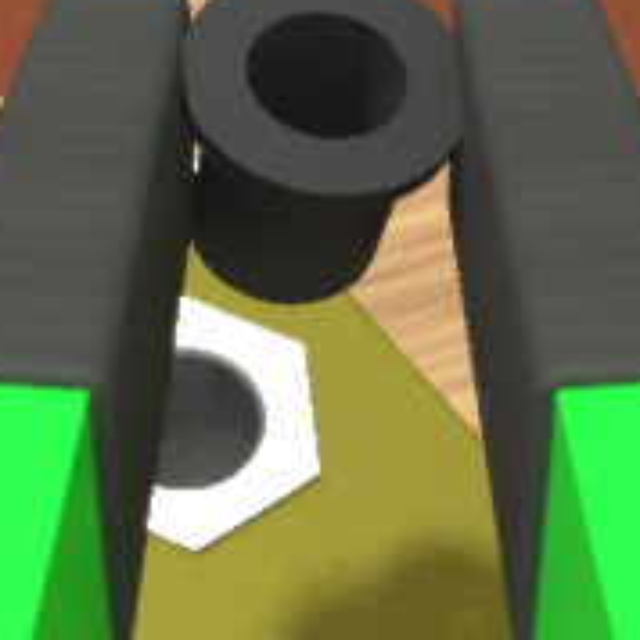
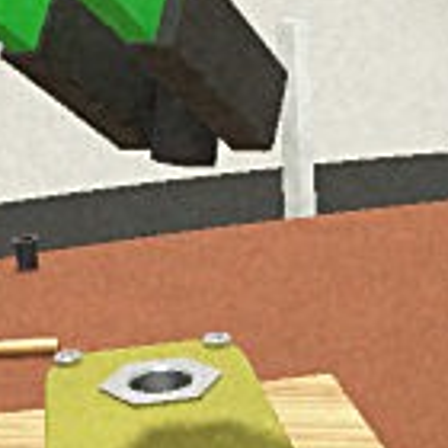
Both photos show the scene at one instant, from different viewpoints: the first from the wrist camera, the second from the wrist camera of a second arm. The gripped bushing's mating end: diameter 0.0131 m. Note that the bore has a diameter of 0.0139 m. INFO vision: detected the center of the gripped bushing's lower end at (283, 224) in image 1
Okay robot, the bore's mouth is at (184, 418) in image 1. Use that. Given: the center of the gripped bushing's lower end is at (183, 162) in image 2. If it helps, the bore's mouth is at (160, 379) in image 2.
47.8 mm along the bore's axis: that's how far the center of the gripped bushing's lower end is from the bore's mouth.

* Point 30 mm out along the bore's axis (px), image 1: (156, 306)
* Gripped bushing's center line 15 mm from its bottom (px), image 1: (319, 102)
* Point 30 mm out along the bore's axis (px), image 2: (148, 245)
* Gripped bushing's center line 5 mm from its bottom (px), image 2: (186, 137)
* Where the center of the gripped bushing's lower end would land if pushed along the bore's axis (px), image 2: (200, 385)
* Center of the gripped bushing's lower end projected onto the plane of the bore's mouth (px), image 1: (294, 425)

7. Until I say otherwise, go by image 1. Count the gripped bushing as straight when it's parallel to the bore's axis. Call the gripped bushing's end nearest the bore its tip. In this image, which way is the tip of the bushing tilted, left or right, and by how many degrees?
Left, 10 degrees

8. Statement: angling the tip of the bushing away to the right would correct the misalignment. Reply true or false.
true

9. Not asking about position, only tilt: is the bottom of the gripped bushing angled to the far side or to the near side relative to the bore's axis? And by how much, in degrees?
Near side, 5 degrees

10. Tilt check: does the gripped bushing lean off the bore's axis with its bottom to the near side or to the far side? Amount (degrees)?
Near side, 5 degrees

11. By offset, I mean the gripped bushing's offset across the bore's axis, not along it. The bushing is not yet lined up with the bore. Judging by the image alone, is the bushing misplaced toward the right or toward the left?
Toward the right

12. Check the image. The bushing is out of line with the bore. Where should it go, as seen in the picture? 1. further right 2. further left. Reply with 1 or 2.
2

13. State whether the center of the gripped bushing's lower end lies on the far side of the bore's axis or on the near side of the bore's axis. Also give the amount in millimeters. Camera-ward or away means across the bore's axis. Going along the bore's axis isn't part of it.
Near side, 2.1 mm

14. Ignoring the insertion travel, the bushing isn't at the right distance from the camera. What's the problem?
It's too close to the camera.
